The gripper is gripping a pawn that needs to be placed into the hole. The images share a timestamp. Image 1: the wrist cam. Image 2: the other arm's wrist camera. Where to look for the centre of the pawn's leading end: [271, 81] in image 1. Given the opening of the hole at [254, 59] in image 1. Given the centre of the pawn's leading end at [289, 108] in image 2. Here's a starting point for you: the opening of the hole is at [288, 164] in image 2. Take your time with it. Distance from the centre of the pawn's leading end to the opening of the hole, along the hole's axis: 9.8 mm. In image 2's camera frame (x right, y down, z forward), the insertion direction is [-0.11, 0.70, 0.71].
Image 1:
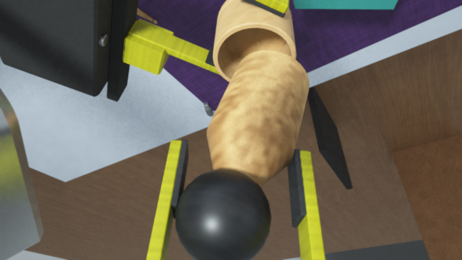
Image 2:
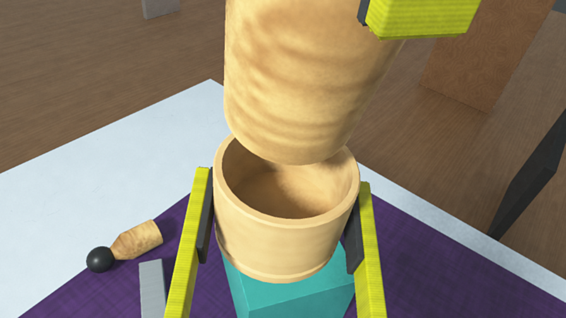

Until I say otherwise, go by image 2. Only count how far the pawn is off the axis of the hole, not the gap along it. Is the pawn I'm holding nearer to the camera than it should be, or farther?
It's farther than it should be.

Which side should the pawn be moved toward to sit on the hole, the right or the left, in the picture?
right

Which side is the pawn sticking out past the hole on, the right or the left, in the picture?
left

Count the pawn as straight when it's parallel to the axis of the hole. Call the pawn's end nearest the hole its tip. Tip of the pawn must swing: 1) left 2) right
2

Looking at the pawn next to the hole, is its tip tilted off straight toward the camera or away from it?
Its tip is tilted off away from the camera.

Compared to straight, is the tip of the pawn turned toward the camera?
No
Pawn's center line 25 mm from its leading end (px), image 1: [253, 132]
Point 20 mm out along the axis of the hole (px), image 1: [254, 98]
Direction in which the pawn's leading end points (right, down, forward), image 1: [0.31, -0.73, 0.61]
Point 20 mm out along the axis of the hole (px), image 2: [301, 86]
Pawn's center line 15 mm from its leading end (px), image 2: [304, 56]
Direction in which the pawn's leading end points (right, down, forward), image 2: [-0.15, 0.48, 0.86]
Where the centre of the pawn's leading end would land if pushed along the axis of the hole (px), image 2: [284, 143]
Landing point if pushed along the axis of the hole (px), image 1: [270, 63]
